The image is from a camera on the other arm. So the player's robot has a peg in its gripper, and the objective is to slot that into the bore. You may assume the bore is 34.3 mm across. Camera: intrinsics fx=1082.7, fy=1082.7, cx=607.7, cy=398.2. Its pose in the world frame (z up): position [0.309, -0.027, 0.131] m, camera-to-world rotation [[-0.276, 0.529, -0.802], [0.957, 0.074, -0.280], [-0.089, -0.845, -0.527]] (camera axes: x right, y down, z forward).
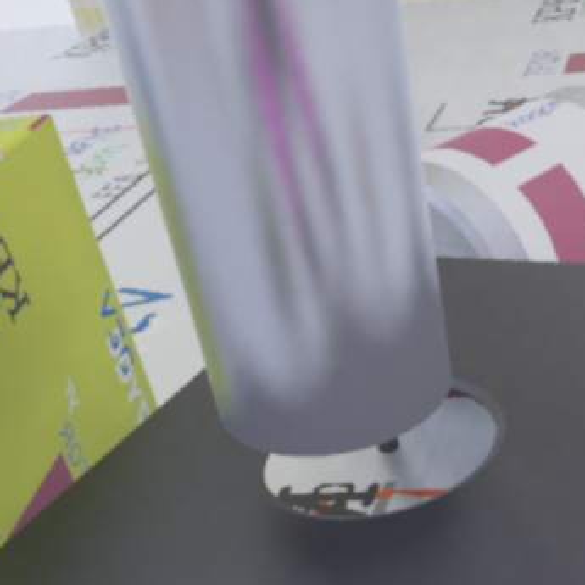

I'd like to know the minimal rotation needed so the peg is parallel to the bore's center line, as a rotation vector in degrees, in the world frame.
[3, -1, 0]

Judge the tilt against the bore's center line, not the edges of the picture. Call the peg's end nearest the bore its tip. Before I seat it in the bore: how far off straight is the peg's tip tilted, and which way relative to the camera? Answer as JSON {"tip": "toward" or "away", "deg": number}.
{"tip": "away", "deg": 3}

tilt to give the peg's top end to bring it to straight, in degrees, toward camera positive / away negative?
-3°

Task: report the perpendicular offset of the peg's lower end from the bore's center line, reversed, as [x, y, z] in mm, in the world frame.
[-4.0, 2.1, 0.0]

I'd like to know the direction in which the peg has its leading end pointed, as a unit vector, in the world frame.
[-0.02, -0.06, -1.00]

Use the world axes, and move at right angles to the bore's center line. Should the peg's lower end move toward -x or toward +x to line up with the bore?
-x

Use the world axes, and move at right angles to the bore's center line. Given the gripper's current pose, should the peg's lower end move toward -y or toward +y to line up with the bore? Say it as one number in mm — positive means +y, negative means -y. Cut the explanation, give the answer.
+2.1

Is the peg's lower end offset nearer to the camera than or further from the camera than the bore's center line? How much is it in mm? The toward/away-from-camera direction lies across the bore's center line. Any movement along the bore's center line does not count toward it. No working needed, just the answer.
nearer, 2.1 mm

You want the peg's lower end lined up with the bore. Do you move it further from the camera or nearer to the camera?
further

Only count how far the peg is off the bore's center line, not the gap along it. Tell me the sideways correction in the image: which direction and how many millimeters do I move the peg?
Right, 4.0 mm
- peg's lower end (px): (337, 388)
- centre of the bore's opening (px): (380, 440)
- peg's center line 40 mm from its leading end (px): (278, 109)
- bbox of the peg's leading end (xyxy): [220, 331, 451, 456]
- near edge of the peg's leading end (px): (351, 452)
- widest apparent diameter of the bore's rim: 237 px
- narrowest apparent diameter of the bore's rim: 123 px
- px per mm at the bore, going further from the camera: 3.6
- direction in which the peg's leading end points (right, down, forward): [0.04, 0.83, 0.56]
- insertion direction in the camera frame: [0.09, 0.85, 0.53]
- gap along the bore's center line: 11.2 mm
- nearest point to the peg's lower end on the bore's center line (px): (364, 375)
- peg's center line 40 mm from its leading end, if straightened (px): (264, 106)
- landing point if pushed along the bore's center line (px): (354, 454)
